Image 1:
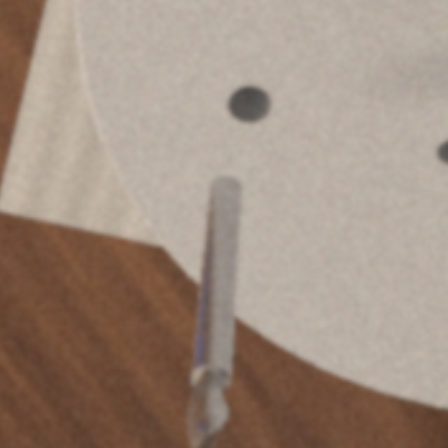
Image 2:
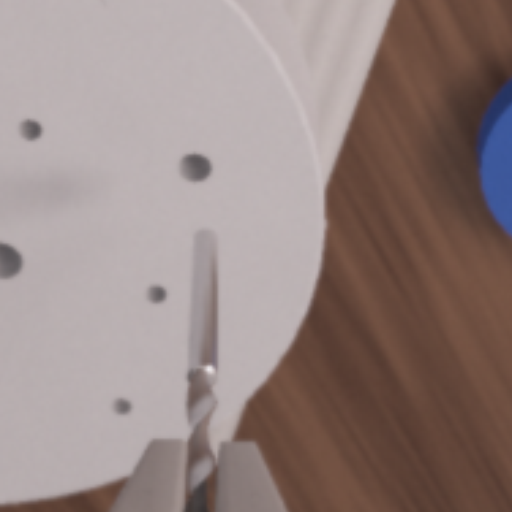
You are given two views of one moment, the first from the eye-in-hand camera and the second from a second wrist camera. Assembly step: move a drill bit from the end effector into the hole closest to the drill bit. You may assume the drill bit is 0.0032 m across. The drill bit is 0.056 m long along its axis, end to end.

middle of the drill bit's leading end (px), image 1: (226, 186)
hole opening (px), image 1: (249, 104)
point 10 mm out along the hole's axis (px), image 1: (248, 159)
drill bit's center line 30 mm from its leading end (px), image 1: (206, 429)
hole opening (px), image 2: (194, 168)
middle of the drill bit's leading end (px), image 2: (205, 237)
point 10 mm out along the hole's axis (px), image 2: (190, 212)
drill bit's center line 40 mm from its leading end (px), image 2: (199, 493)
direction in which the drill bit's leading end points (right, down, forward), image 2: [-0.05, -0.40, 0.91]
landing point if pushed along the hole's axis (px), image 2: (210, 169)
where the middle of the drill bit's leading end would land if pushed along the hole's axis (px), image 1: (229, 102)

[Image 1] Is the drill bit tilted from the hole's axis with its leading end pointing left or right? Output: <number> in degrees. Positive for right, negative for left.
1

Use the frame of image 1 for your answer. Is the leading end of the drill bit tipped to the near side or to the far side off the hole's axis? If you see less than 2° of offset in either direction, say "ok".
near side

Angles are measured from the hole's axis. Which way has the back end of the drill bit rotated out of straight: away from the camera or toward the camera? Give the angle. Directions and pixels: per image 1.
Away from the camera, 2°

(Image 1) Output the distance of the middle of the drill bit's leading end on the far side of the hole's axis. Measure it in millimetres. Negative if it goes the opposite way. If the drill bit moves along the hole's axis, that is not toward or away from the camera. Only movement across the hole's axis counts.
-0.2

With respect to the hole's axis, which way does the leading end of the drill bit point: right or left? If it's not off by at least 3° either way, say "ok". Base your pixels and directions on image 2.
ok

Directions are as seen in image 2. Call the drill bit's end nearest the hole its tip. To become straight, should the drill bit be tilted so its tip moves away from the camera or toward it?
It should be tilted so its tip moves toward the camera.
